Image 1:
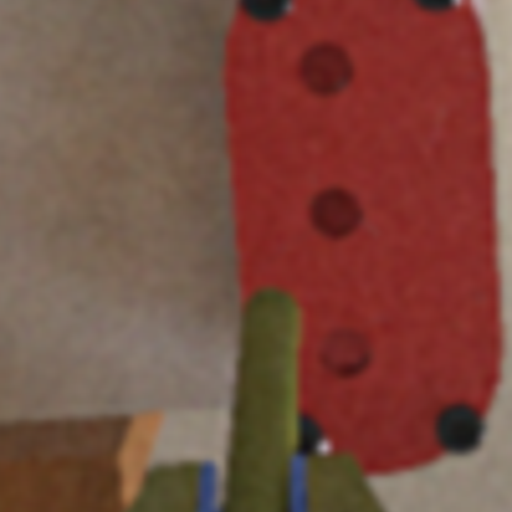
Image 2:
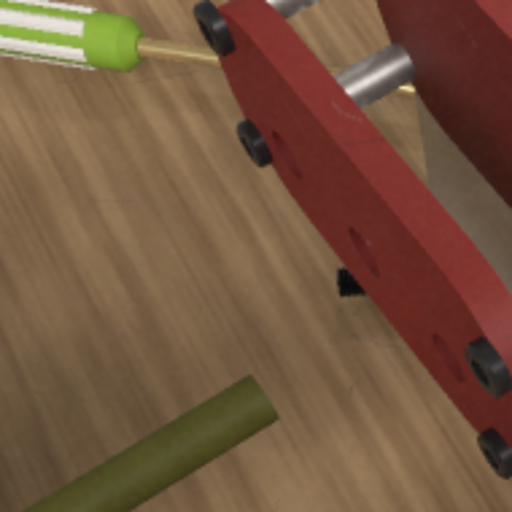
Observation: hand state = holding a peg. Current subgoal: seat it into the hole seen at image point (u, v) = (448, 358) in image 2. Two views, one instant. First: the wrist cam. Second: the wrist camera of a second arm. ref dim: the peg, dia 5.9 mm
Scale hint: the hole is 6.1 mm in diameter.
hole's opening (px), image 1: [344, 353]
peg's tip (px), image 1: [270, 314]
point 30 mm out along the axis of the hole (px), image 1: [344, 469]
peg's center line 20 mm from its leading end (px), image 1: [265, 394]
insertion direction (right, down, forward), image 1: [-0.01, -0.20, 0.98]
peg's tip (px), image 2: [264, 396]
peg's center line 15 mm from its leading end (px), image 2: [145, 469]
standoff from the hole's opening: 17 mm
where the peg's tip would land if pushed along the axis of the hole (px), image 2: [396, 316]
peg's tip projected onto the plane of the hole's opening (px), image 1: [276, 258]
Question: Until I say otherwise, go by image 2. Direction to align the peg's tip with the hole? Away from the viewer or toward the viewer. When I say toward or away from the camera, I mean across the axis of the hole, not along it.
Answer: toward
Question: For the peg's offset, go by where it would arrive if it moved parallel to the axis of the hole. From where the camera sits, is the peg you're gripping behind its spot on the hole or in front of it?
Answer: Behind
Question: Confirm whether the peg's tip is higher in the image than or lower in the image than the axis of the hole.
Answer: higher
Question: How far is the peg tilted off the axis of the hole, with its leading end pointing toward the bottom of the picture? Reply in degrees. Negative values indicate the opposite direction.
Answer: -0.1
